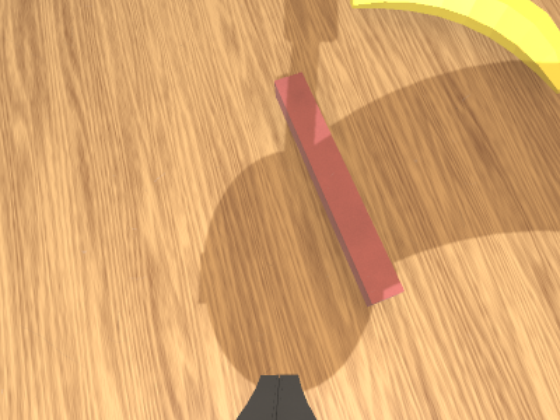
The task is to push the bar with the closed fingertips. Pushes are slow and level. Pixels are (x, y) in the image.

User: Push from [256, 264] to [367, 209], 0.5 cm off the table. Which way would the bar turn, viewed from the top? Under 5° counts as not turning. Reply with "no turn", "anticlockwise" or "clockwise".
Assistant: anticlockwise
